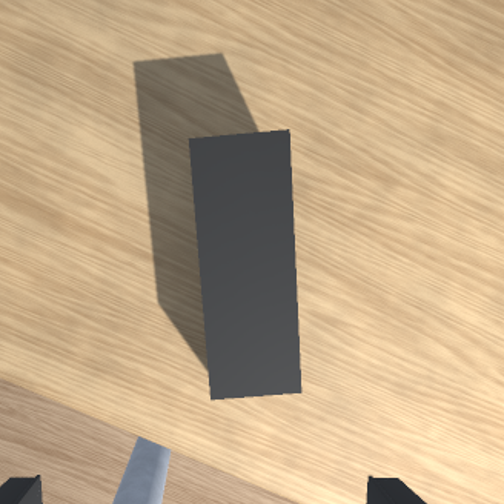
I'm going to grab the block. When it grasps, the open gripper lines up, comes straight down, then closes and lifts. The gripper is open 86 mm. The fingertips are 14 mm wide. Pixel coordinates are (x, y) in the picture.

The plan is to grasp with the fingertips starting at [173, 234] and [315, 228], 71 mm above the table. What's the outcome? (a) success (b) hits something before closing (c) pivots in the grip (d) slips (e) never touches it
e
